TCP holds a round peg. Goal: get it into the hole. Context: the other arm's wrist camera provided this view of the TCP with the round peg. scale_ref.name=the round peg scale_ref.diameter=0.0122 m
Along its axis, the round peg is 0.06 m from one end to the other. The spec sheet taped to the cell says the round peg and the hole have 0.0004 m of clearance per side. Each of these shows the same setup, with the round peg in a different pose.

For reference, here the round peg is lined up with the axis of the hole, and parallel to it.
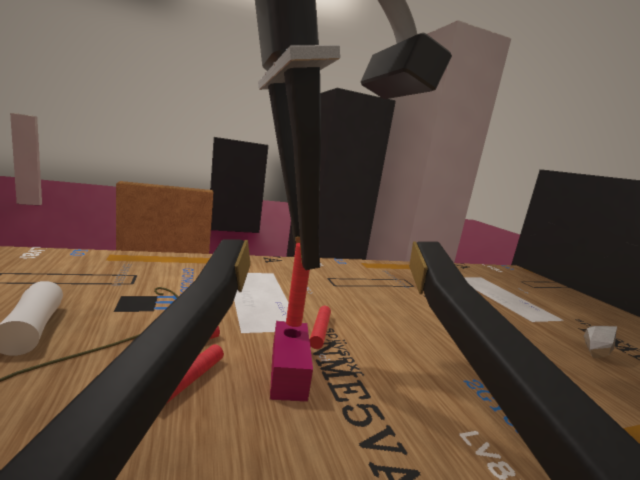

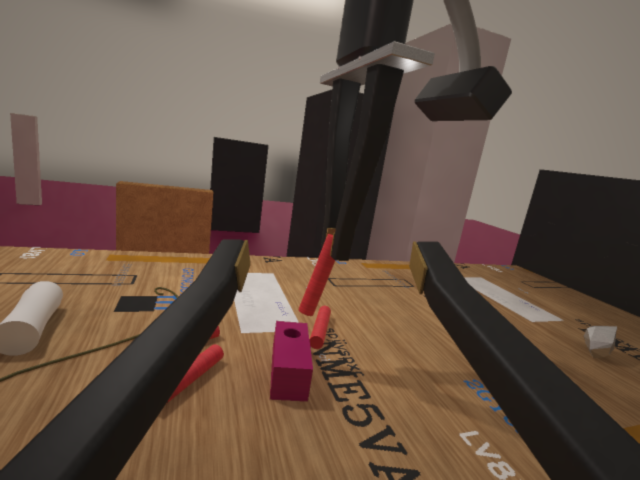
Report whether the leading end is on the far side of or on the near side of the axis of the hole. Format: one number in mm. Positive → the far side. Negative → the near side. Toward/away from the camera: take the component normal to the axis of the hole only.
2.3

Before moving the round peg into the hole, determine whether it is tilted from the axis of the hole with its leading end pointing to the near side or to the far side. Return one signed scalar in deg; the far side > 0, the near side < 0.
-4
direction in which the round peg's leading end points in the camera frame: [-0.36, 0.92, 0.17]

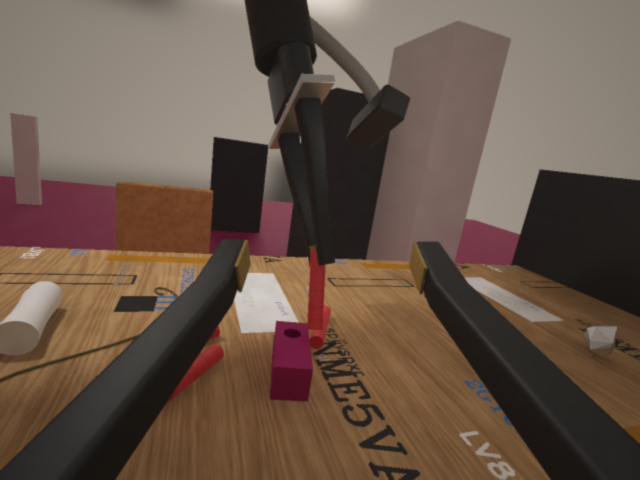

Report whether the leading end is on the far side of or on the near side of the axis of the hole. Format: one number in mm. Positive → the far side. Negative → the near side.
4.3

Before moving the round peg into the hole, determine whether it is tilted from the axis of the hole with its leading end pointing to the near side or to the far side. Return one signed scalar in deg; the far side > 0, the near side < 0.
-24
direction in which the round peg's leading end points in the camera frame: [-0.04, 0.98, -0.17]

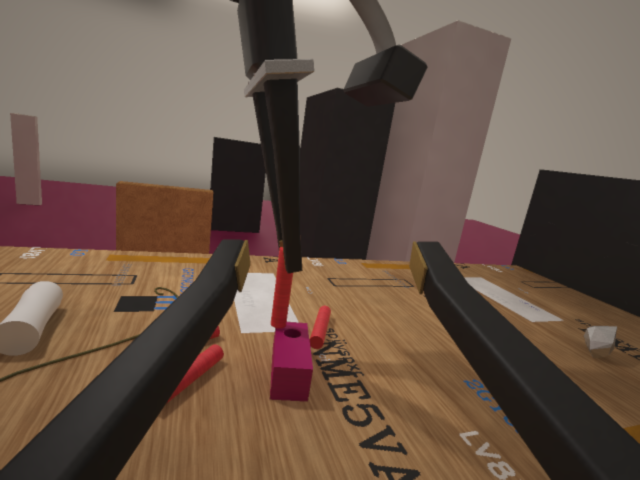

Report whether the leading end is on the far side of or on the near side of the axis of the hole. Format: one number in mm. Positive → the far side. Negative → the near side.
6.2

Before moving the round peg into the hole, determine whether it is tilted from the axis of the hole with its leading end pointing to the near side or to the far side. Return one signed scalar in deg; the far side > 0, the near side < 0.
0
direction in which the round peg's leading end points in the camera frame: [-0.14, 0.96, 0.25]

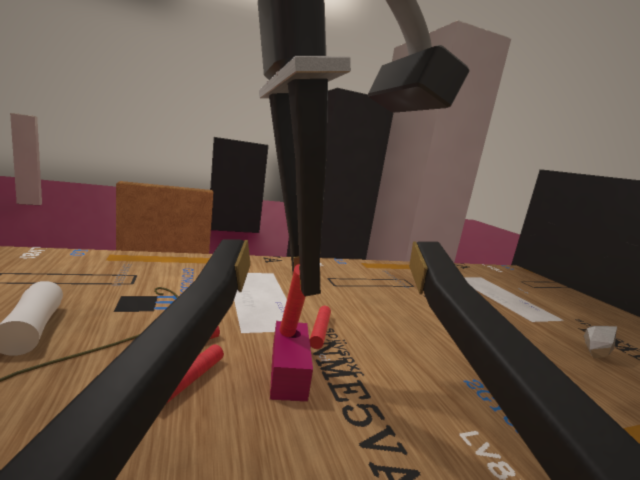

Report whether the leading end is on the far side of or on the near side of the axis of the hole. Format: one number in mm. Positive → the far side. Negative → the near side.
-1.4

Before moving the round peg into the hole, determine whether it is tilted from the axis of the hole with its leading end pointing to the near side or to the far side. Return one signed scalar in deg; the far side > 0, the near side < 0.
21
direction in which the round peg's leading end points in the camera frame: [-0.23, 0.79, 0.57]

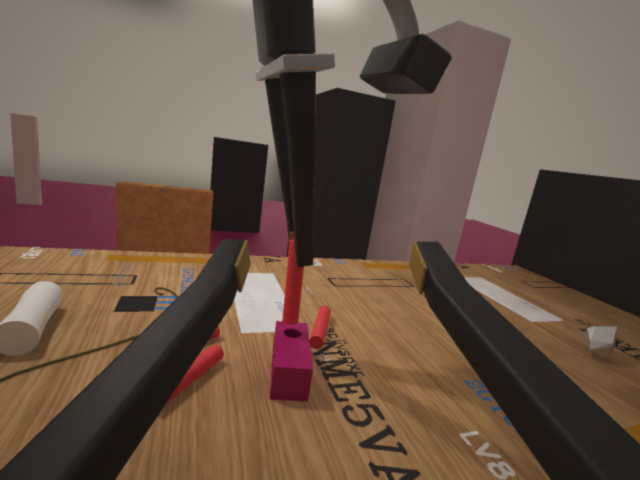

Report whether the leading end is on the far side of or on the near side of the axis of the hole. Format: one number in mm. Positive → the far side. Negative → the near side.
-0.6

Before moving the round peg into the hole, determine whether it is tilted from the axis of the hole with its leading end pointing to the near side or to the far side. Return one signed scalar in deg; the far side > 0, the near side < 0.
-7
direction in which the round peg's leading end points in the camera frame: [-0.10, 0.99, 0.12]

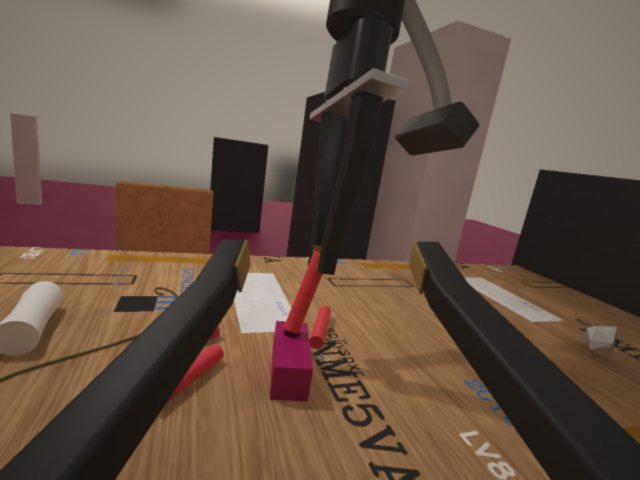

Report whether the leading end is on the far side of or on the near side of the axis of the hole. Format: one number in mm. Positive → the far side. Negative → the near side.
-3.1

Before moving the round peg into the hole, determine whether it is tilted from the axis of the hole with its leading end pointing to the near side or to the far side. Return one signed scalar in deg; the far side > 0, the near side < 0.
-14
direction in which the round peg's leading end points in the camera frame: [-0.38, 0.93, -0.01]

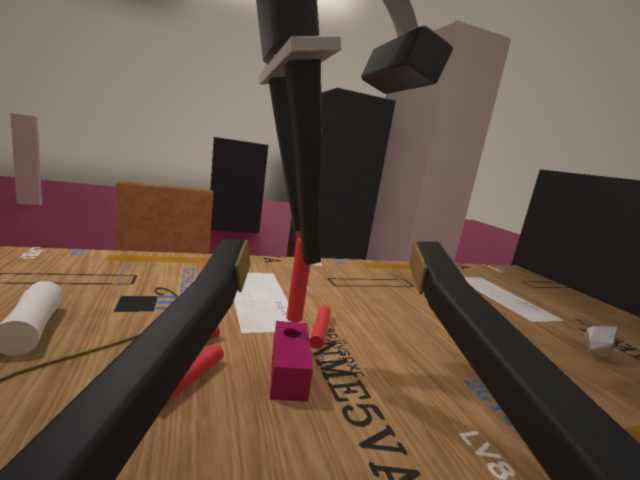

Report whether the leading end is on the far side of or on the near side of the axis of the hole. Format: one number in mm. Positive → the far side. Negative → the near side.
0.1

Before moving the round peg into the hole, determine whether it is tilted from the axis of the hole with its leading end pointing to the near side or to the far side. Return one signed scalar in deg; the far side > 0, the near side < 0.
0
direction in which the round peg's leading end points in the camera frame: [-0.15, 0.96, 0.25]
